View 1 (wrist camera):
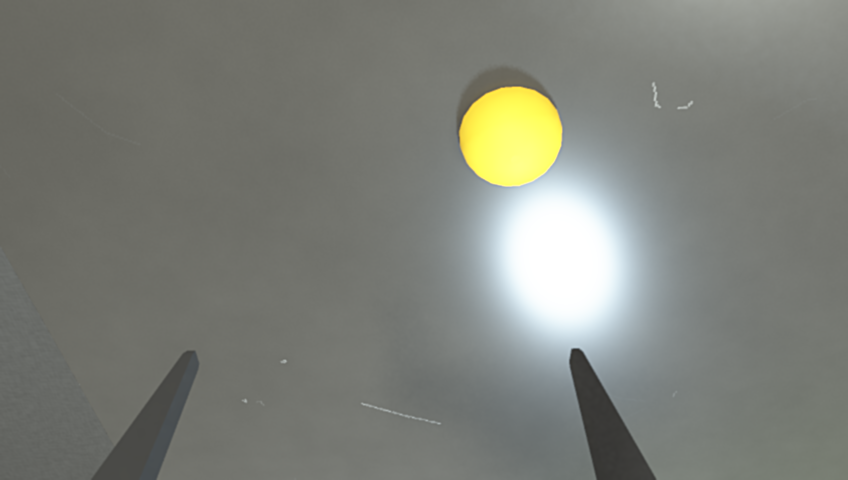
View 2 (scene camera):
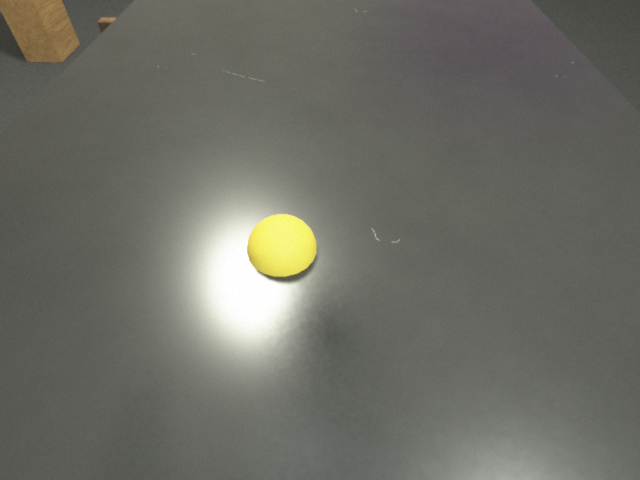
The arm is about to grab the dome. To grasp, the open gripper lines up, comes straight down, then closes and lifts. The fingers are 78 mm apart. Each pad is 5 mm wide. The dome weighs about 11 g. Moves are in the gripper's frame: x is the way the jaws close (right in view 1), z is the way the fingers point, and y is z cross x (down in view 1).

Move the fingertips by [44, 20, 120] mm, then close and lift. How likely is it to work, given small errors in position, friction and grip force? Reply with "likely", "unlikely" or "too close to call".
unlikely

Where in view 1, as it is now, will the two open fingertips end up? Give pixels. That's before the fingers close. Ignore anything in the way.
[415, 160] and [619, 158]

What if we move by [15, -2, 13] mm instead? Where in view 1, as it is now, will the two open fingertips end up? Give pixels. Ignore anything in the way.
[280, 307] and [627, 305]

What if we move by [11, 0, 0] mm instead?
[251, 356] and [624, 354]
